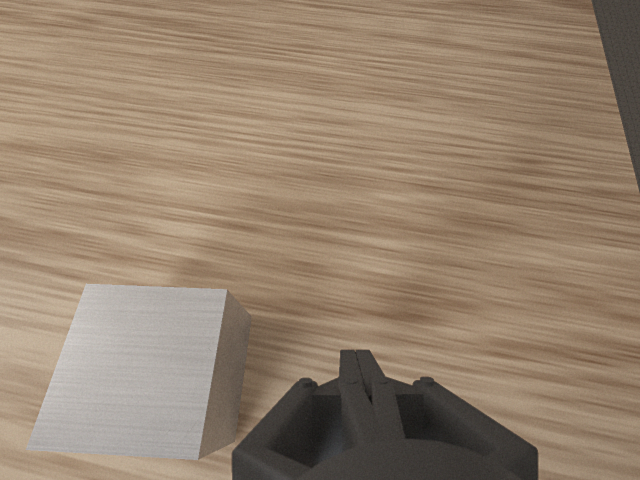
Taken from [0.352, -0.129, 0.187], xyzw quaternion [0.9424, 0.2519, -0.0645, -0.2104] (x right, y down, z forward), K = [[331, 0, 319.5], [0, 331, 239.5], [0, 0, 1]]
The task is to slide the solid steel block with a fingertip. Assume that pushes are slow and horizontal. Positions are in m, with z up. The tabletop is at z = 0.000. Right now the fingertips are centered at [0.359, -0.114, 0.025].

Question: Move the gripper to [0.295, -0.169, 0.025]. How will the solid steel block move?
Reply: It slides, and turns clockwise by about 40° (seen from above).

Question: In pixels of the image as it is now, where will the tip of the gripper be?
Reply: [165, 412]

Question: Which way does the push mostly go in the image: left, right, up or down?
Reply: left
